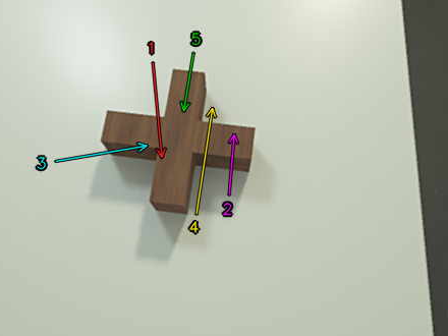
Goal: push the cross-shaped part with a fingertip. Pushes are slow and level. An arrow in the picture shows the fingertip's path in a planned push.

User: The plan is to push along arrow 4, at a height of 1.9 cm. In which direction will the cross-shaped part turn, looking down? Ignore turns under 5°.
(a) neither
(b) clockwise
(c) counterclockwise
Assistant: c
